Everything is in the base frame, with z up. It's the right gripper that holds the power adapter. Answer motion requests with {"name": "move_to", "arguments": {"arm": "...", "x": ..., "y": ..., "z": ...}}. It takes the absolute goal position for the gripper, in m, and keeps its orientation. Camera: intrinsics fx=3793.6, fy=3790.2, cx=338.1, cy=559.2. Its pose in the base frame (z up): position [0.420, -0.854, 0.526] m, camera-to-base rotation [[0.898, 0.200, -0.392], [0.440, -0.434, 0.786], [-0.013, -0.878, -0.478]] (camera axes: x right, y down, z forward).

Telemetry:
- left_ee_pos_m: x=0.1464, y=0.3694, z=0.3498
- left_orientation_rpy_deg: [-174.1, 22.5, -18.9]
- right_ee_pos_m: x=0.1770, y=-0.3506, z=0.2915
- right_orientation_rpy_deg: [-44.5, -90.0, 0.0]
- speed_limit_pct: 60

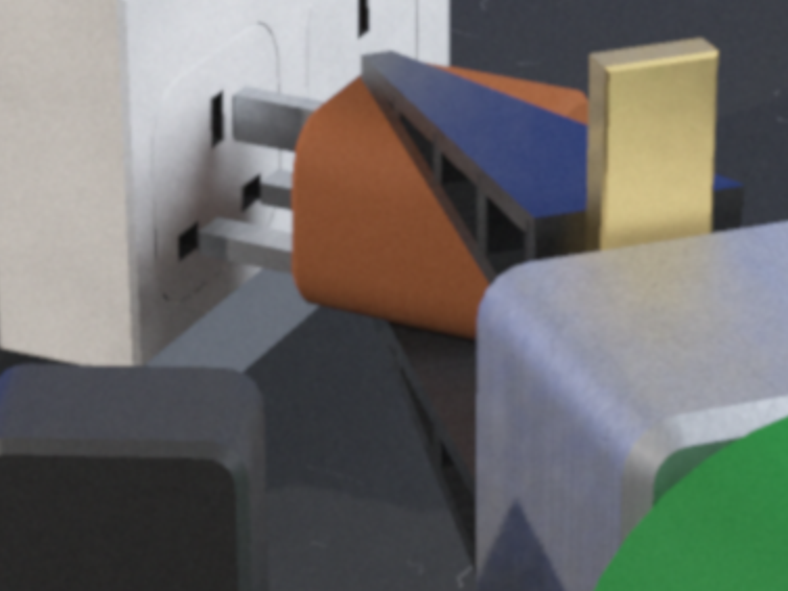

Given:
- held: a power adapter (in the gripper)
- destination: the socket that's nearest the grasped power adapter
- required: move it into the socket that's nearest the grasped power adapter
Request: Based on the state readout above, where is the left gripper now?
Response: x=0.1464, y=0.3694, z=0.3498

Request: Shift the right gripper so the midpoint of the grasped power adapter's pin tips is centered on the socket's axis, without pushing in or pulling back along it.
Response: {"name": "move_to", "arguments": {"arm": "right", "x": 0.1770, "y": -0.3506, "z": 0.2899}}

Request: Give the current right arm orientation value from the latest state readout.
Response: [-44.5, -90.0, 0.0]
